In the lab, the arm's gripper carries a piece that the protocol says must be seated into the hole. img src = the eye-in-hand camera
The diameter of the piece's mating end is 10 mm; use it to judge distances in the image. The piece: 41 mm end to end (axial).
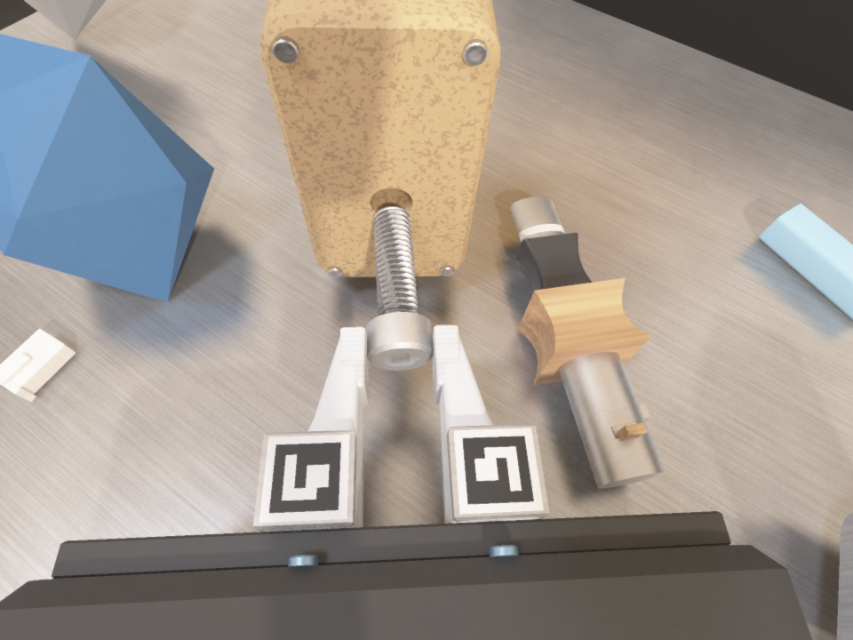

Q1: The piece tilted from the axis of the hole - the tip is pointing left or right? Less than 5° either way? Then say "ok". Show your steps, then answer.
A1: Tip at (392, 217)
30 mm back along its center line: (398, 316)
If it were straight, that would be at (392, 315)
The difference has a component of 5.6 px right
At about 4.17 px/mm, that's 5.6 / 4.17 = 1.3 mm
Its back end leans asin(1.3 / 30) = 2° that way, so its tip points left
Answer: ok
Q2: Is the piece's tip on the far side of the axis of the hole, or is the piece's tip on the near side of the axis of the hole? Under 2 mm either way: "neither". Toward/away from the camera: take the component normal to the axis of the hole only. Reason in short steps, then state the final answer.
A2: Tip at (392, 217), hole at (391, 203)
Gap along the axis ≈ 0.9 mm
Pushed straight in, it lands at (392, 214)
Its miss has a component of 11.7 px to the far side
Scale that way ≈ 2.54 px/mm
Offset = 11.7 / 2.54 = 4.6 mm
Answer: Far side
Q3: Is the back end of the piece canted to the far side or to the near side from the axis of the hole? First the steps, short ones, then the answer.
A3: If it were straight, the piece would be seen about 50° from end-on
It's seen about 52° from end-on
Its back end leans 52 - 50 = 2° to the far side, so its tip points to the near side
Answer: Far side
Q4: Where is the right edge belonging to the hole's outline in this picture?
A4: (412, 203)
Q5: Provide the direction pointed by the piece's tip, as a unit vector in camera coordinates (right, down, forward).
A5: [-0.08, -0.89, 0.45]
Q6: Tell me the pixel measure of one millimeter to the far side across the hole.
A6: 2.6
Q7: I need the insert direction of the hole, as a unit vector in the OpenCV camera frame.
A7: [-0.04, -0.88, 0.48]
